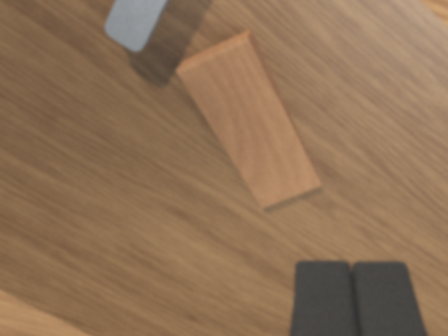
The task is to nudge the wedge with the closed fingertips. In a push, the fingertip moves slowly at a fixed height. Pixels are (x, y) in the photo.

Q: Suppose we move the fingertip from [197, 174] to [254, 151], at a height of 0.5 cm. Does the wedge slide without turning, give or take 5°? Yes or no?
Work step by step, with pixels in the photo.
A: In the photo, it goes mostly right.
The center of mass is at [246, 110].
The push's line passes below the center of mass.
Pushing right, below the center of mass, turns it counterclockwise.
Answer: No
